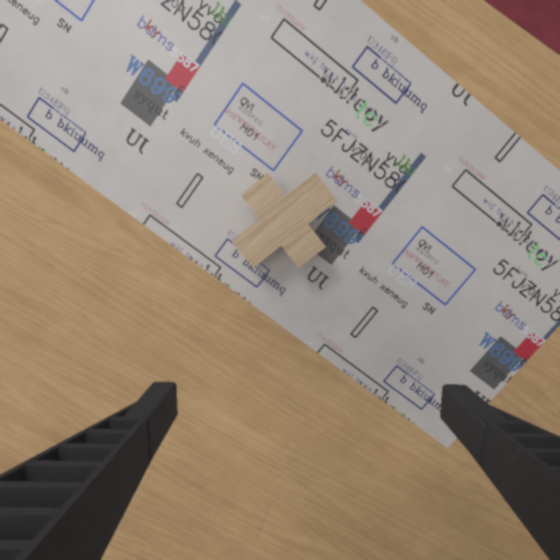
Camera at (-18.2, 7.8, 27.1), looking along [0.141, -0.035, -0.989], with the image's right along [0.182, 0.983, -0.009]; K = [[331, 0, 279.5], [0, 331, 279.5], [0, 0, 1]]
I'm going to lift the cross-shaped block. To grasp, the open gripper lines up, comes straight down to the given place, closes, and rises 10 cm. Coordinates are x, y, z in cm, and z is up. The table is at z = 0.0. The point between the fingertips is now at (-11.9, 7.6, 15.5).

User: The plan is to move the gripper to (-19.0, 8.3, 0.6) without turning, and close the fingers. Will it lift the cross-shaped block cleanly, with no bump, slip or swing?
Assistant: Yes
